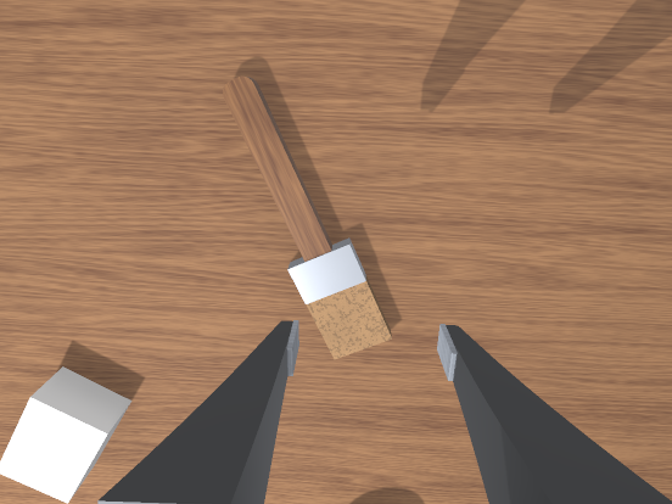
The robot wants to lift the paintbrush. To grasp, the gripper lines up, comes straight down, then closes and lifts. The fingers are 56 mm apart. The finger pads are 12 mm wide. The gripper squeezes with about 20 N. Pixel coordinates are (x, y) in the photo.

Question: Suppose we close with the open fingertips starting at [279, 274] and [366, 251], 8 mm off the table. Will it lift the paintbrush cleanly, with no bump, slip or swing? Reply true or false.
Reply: true
